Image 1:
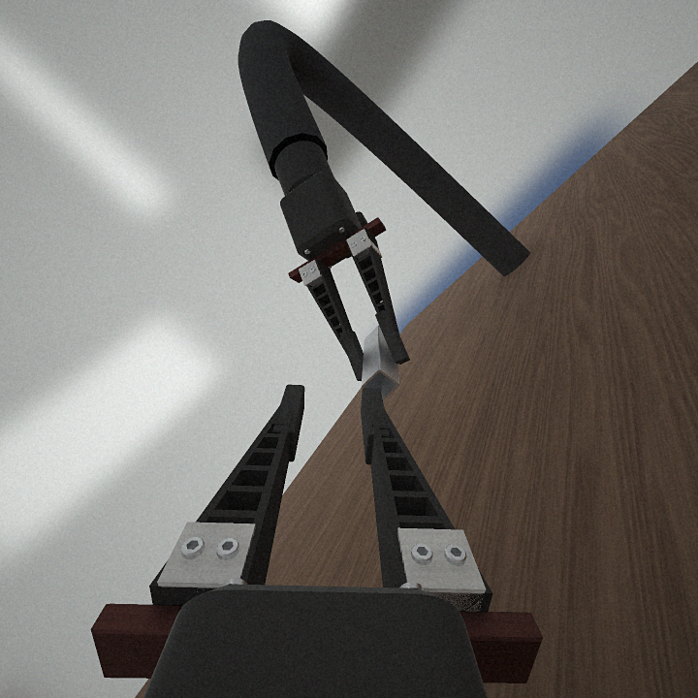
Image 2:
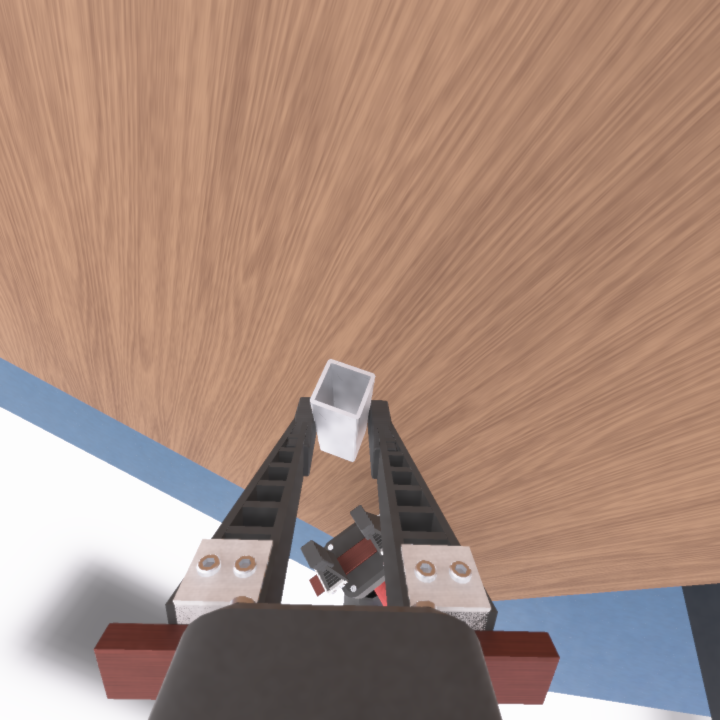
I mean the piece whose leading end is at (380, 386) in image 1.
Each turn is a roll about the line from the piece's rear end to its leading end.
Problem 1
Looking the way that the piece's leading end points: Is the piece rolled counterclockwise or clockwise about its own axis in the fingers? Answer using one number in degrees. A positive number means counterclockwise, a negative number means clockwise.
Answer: -19
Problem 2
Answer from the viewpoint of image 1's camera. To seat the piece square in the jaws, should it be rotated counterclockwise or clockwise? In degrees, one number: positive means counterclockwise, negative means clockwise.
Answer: -19
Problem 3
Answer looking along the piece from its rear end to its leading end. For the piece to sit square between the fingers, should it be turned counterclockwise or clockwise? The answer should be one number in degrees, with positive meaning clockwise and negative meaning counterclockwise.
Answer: -19
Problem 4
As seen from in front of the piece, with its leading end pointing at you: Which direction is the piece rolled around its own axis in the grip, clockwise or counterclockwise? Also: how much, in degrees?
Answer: counterclockwise, 19°
